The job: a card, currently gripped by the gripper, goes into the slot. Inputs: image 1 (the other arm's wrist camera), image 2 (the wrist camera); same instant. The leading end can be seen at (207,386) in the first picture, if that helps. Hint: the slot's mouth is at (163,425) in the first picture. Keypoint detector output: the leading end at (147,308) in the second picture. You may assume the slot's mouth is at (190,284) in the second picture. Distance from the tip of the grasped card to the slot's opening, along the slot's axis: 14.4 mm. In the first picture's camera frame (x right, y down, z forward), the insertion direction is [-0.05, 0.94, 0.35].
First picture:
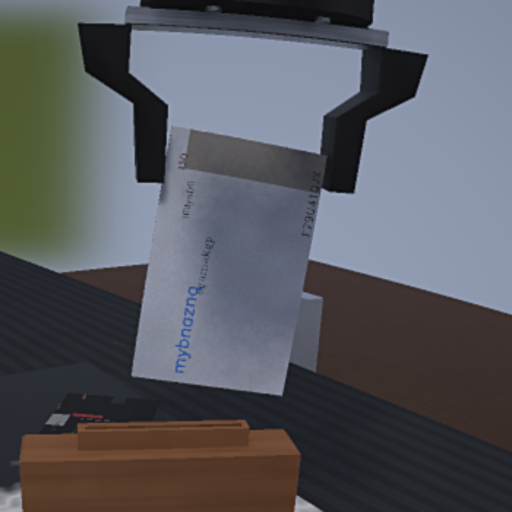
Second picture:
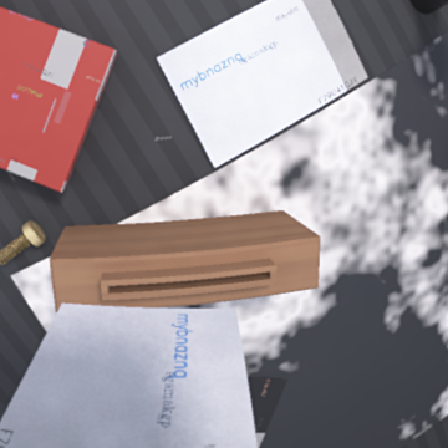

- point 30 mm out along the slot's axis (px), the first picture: (166,344)
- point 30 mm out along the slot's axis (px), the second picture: (204,325)
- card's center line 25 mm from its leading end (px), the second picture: (139,357)

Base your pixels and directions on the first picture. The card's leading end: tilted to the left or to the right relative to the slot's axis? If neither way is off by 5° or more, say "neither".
left

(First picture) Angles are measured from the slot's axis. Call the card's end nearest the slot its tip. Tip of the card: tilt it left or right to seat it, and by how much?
Right by 7°

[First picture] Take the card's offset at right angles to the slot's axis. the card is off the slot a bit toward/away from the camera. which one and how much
away, 3.3 mm

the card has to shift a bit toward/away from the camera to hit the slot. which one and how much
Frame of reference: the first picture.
toward, 3.3 mm

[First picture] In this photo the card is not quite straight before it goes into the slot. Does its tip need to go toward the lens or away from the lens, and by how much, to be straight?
Away from the lens, 6°

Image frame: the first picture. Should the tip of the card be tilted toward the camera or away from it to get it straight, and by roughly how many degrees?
Away from the camera, 6°
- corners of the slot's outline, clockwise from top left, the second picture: (107,286), (270,272), (270,279), (108,293)
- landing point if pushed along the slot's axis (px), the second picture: (146,290)

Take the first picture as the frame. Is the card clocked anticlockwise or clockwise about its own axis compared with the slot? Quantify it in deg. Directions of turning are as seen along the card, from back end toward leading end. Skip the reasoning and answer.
2° clockwise
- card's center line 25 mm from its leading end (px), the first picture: (220,316)
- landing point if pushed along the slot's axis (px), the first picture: (205,424)

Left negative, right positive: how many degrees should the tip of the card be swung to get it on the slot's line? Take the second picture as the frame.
-8°

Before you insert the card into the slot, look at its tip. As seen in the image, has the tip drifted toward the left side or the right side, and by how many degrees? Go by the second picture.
The right side, 8 degrees
